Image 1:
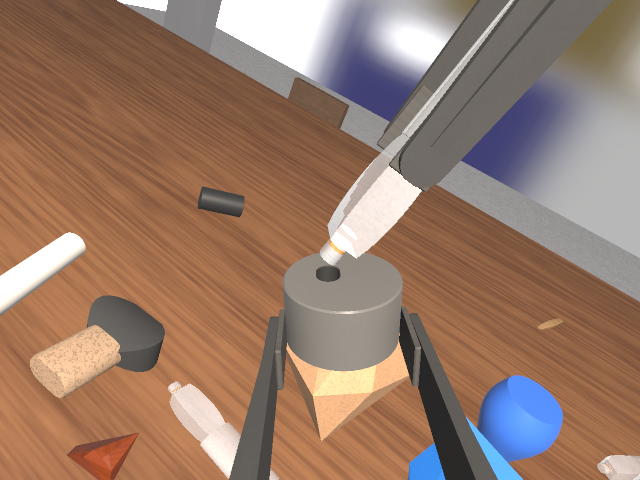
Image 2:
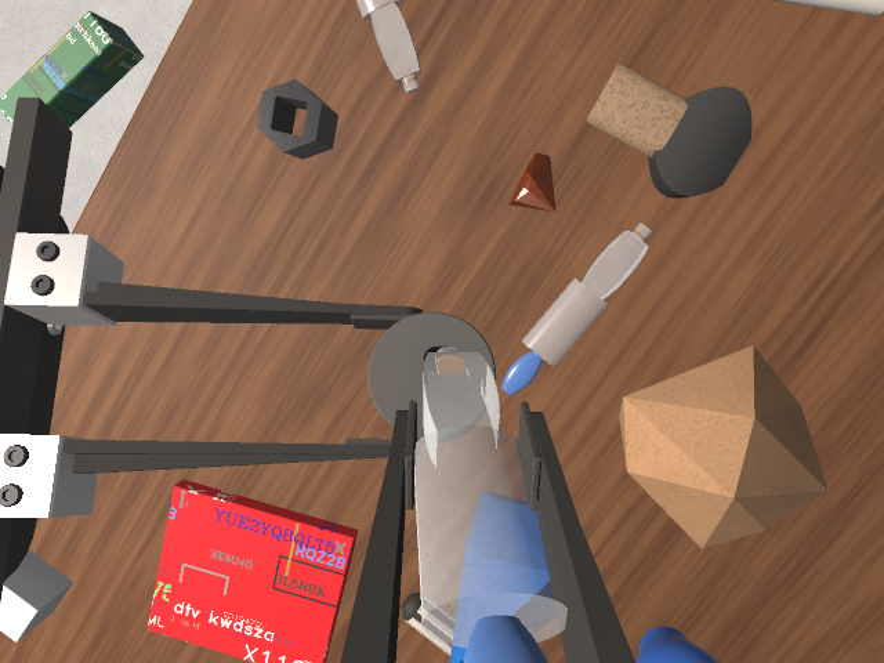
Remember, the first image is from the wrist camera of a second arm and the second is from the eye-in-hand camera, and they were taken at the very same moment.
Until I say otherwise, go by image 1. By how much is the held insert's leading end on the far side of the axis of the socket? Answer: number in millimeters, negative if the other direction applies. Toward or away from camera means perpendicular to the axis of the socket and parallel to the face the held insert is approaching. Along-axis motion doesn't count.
2.0
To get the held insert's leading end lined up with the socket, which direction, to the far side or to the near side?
near side
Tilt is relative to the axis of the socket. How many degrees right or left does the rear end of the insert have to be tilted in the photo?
39° left.
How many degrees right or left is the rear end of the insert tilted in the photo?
39° right.
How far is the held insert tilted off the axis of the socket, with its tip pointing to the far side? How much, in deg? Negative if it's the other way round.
-9
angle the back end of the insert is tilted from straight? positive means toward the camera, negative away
-9°
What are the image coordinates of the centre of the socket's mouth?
[328, 273]
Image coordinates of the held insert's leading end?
[327, 258]
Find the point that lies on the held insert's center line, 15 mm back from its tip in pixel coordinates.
[367, 210]
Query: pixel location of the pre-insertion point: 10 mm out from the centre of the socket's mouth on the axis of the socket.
[327, 235]
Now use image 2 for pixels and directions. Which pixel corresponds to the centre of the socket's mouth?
[441, 359]
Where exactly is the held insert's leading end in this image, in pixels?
[450, 355]
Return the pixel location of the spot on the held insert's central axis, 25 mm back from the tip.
[461, 421]
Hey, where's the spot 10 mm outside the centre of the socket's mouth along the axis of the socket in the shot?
[439, 349]
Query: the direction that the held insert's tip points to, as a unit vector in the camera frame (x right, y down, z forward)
[-0.06, -0.44, 0.90]
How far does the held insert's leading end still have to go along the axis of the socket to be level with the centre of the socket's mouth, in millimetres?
3.0 mm
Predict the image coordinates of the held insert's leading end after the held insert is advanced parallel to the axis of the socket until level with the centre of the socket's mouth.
[450, 358]
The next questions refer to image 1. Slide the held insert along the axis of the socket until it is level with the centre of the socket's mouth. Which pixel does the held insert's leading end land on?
[327, 269]
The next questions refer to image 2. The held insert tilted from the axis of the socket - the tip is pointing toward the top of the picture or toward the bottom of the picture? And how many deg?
39° up
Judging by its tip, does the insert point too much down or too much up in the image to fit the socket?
up
